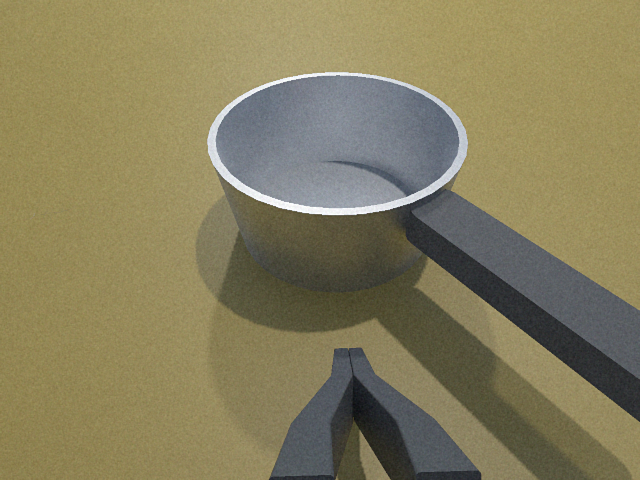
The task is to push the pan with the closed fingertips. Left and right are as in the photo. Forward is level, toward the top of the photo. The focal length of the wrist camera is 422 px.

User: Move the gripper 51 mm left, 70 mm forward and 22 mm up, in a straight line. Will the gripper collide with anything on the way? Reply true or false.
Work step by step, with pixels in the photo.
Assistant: Path of the gripper's tip: [348, 369] to [228, 200]
Height above the table: 13 mm to 35 mm
After 52 mm, a finger hits the pan at [284, 243].
Answer: true

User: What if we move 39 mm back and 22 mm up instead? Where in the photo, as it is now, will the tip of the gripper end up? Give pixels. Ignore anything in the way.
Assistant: [358, 466]

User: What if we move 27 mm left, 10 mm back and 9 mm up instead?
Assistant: [270, 385]
